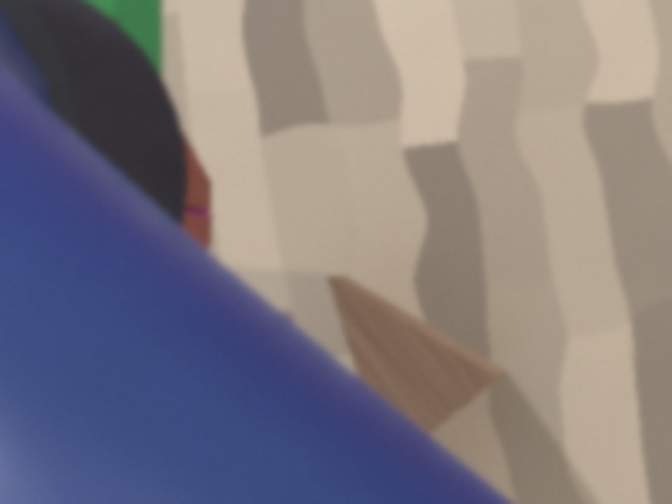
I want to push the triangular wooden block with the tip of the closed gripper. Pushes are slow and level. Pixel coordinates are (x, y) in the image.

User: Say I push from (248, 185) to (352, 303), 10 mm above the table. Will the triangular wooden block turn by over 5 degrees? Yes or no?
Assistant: No
